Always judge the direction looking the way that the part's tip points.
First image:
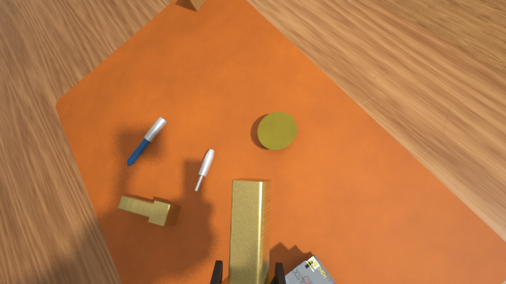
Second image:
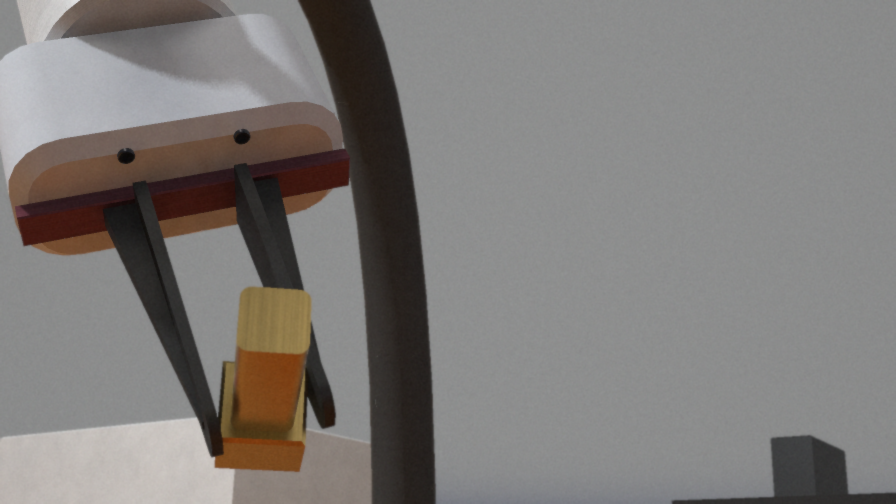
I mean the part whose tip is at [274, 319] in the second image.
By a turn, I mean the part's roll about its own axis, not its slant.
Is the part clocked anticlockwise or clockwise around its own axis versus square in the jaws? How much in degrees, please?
Anticlockwise, 18°
